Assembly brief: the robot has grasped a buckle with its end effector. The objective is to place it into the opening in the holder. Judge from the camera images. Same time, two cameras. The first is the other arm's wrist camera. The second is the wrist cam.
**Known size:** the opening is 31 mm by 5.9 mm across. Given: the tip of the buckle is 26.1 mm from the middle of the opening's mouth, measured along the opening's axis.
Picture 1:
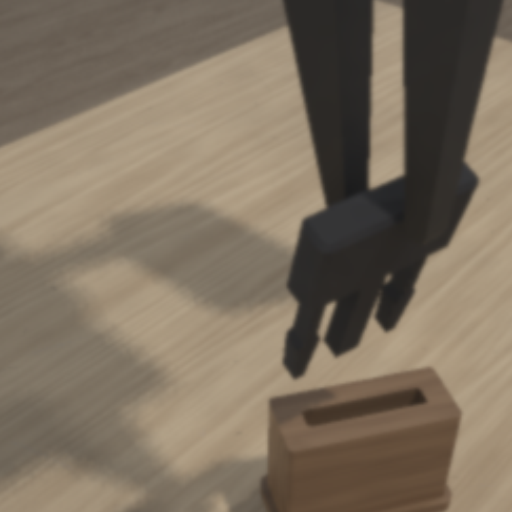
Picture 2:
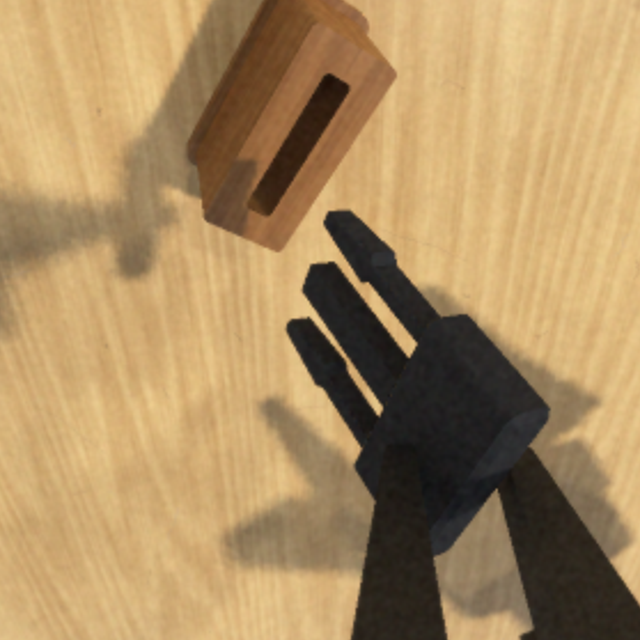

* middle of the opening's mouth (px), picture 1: (365, 406)
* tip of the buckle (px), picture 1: (340, 344)
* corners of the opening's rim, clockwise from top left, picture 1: (300, 411), (419, 387), (429, 402), (308, 427)
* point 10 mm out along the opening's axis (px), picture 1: (368, 375)
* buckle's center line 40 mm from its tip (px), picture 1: (384, 227)
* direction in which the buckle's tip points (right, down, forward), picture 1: [-0.16, 0.46, 0.87]
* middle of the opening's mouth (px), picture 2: (296, 149)
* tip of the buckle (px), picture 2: (316, 274)
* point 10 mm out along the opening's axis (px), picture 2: (304, 172)
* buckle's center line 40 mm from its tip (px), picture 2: (446, 451)
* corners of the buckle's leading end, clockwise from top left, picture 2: (327, 210), (352, 209), (307, 328), (284, 331)
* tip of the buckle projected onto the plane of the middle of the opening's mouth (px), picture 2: (293, 202)
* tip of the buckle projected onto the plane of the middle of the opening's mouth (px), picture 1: (333, 430)
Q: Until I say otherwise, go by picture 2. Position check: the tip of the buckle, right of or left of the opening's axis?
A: left
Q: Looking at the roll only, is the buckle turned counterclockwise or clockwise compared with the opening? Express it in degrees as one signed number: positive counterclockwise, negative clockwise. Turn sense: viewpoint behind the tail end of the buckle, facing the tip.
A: 18
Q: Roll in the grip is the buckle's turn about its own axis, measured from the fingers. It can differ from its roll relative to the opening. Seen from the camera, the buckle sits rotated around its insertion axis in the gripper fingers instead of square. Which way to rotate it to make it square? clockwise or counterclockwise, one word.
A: counterclockwise
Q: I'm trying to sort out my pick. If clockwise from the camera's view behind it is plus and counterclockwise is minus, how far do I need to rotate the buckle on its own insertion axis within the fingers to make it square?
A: -19°
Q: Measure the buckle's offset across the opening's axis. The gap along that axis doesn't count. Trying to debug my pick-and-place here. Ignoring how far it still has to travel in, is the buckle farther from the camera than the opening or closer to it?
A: Farther
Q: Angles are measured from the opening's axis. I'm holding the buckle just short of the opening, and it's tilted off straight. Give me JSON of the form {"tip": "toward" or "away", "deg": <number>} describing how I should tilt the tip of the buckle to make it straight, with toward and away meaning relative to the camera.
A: {"tip": "away", "deg": 15}
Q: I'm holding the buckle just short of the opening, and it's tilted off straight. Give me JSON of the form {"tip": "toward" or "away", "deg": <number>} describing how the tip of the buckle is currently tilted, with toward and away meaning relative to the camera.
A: {"tip": "toward", "deg": 15}
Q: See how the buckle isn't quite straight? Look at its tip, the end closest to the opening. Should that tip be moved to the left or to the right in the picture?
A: Right
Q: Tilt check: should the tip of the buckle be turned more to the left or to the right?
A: right
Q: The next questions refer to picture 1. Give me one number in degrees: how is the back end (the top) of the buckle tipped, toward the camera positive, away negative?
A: +18°
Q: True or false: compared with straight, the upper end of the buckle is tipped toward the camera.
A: True
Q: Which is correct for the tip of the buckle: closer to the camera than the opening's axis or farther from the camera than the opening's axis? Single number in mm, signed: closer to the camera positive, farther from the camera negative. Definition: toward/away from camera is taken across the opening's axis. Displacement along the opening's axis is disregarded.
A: 9.2
